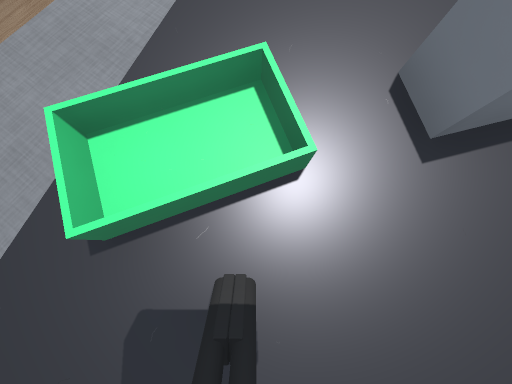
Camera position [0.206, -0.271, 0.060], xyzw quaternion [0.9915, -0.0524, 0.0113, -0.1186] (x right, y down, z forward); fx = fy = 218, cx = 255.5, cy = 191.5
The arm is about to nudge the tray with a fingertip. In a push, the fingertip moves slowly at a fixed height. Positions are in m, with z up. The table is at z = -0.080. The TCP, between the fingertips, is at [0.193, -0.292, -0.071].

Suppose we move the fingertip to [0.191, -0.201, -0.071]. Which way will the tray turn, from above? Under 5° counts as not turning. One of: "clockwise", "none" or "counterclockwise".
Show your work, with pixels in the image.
The push goes from [235, 286] to [220, 137].
In the image, it goes mostly up.
The center of mass is at [188, 143].
The push's line passes right of the center of mass.
Pushing up, right of the center of mass, turns it counterclockwise.
Answer: counterclockwise
